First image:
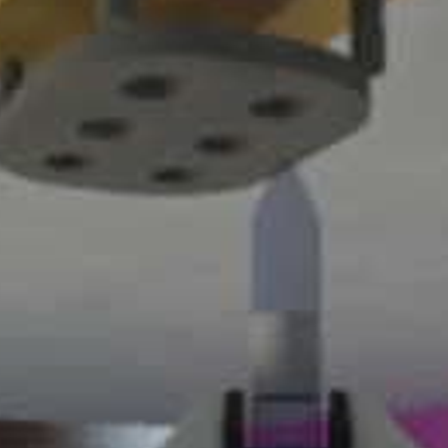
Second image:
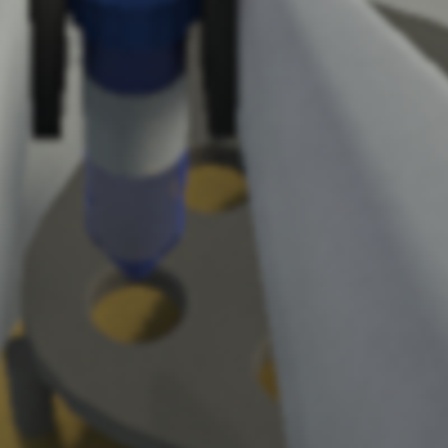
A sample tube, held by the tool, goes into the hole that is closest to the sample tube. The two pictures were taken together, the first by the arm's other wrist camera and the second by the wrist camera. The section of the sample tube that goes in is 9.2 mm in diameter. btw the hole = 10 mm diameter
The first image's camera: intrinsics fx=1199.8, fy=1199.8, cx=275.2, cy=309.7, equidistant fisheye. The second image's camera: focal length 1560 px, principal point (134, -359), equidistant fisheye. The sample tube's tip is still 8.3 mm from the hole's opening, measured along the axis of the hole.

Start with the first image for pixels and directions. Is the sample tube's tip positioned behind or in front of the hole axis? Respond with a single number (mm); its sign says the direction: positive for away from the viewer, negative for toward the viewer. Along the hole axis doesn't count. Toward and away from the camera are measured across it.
-1.7
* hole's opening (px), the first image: (285, 109)
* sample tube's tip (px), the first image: (285, 162)
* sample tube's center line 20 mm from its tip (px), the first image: (286, 305)
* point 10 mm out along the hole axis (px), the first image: (285, 177)
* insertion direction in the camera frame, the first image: [0.00, -0.99, 0.17]
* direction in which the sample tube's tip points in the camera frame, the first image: [0.00, -0.99, 0.17]
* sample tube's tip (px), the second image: (135, 270)
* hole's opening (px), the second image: (136, 302)
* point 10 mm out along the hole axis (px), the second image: (135, 247)
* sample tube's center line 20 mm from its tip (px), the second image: (134, 147)
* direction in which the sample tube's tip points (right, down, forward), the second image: [0.00, 0.84, 0.54]
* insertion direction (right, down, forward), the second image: [0.01, 0.85, 0.53]
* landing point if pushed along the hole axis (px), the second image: (136, 315)
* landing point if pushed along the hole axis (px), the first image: (285, 105)
